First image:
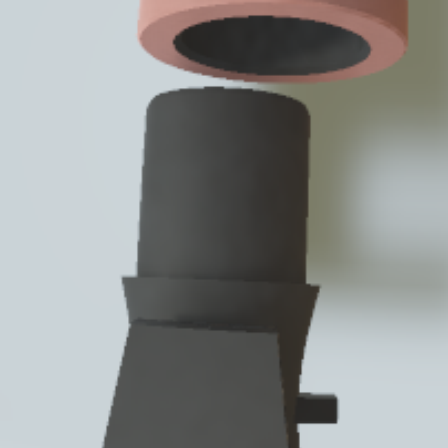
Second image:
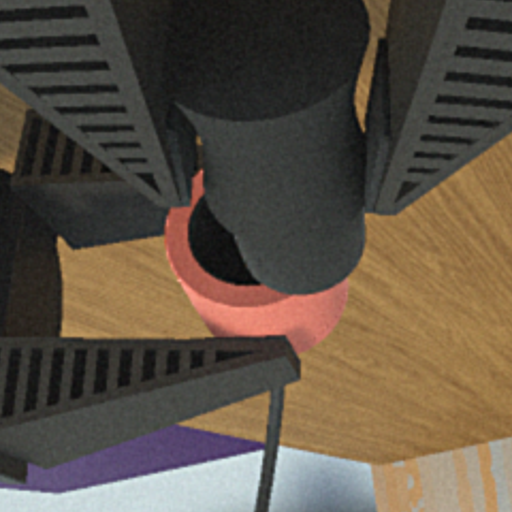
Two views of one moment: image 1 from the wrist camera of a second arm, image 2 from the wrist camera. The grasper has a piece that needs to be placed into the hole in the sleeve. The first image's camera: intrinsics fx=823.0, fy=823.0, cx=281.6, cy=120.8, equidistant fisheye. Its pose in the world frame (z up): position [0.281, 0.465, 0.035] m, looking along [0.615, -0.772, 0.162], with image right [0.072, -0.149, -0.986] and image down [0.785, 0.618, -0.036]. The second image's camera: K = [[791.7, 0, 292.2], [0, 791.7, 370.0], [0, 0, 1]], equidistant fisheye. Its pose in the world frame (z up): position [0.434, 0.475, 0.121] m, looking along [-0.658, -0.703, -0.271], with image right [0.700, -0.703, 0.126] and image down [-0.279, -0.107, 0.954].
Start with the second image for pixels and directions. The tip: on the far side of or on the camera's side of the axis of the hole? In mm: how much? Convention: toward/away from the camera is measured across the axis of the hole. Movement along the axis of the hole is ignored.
camera's side, 8.5 mm
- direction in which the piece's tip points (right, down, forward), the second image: [0.11, 0.29, 0.95]
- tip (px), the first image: [228, 106]
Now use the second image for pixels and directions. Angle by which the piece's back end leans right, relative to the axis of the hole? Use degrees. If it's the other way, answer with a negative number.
0
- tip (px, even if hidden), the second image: [303, 240]
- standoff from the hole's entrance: 5.2 mm
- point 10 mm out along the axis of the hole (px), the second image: [243, 200]
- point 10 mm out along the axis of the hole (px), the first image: [269, 126]
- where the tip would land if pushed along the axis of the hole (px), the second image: [305, 252]
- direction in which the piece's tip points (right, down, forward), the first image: [0.03, -0.98, 0.21]
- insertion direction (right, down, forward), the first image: [0.03, -0.98, 0.21]
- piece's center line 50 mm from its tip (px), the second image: [264, 63]
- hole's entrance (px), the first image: [272, 49]
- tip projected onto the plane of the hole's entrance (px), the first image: [230, 70]
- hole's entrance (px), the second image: [251, 225]
